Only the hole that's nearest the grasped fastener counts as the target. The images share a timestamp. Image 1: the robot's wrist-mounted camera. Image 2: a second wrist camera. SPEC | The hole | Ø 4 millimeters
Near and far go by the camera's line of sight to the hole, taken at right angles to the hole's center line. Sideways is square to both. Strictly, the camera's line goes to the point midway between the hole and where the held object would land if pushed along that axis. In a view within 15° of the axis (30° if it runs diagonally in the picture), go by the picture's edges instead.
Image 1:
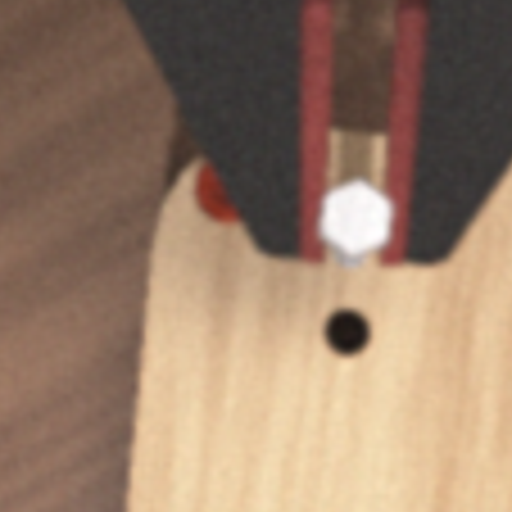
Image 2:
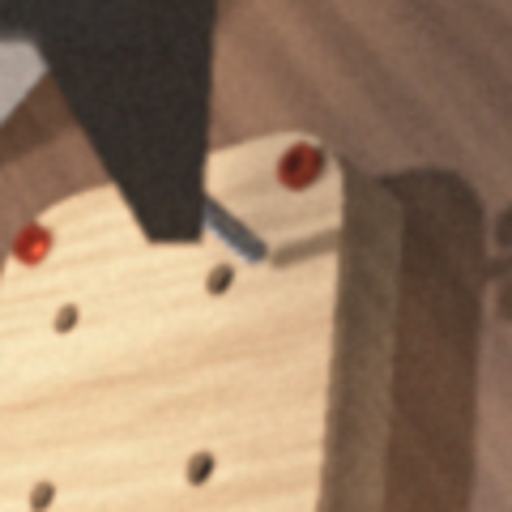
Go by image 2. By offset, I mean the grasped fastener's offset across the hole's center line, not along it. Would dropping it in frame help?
Yes

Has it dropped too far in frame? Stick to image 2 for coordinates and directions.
No

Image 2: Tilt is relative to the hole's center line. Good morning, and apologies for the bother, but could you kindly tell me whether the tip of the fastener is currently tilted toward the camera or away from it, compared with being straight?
Away

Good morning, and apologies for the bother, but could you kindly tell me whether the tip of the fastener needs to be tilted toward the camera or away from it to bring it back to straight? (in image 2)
Toward

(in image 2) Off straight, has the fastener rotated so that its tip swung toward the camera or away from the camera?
Away from the camera

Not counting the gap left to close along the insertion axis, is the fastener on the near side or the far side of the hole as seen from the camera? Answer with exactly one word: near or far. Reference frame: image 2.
near

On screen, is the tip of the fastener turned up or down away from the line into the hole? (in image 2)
down
